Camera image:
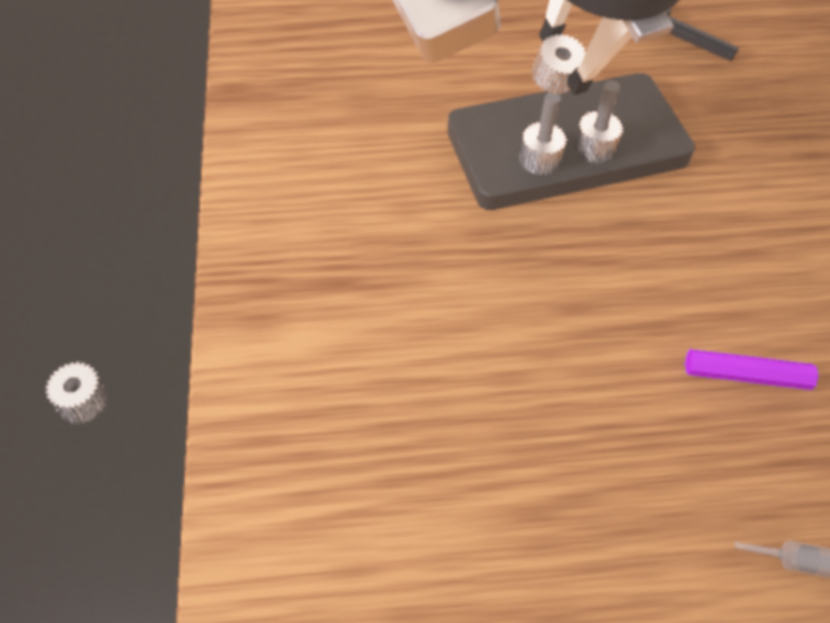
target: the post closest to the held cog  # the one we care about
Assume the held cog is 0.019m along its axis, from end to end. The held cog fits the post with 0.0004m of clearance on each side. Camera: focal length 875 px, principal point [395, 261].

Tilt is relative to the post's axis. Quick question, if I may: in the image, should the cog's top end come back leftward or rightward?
It should come back 8.6° leftward.
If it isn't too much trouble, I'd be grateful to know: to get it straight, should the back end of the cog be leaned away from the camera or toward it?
Away
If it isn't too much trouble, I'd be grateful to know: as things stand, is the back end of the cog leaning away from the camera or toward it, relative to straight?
Toward
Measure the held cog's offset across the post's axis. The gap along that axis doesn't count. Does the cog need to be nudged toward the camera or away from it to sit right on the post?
Toward it
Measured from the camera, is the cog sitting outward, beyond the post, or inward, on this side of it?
Outward
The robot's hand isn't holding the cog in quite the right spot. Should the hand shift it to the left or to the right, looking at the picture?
It should shift it to the right.
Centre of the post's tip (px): [552, 97]
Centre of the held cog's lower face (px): [553, 75]
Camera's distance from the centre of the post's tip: 51.3 cm
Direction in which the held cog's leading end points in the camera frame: [-0.11, 0.39, 0.91]
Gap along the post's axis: 14 mm
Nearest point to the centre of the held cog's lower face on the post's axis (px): [556, 79]
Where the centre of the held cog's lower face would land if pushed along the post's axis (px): [549, 93]
